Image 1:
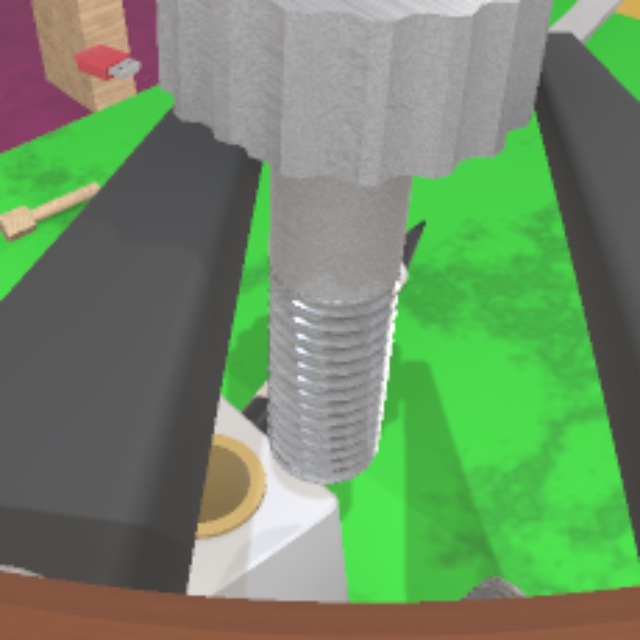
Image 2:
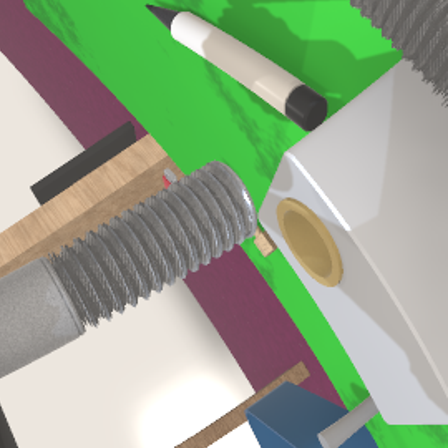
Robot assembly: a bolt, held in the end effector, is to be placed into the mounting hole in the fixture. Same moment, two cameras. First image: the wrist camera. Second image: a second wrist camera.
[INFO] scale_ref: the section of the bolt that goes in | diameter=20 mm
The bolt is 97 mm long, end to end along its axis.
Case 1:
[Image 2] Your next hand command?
Swing the bolt's rear end 4° toward the bottom of the picture and 5° to the far side, pivoting on its tip. Move the bolt 19.7 mm toward the bottom of the picture and 15.8 mm to the far side. Then push it straight in.
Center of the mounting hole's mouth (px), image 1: (198, 482)
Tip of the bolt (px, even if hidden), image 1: (322, 443)
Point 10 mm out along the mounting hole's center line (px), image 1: (190, 451)
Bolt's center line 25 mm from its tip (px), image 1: (328, 352)
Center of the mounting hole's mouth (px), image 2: (307, 244)
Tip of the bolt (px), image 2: (233, 197)
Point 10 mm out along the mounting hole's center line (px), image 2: (279, 265)
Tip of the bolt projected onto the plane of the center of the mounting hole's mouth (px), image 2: (282, 161)
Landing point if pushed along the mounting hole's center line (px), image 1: (328, 492)
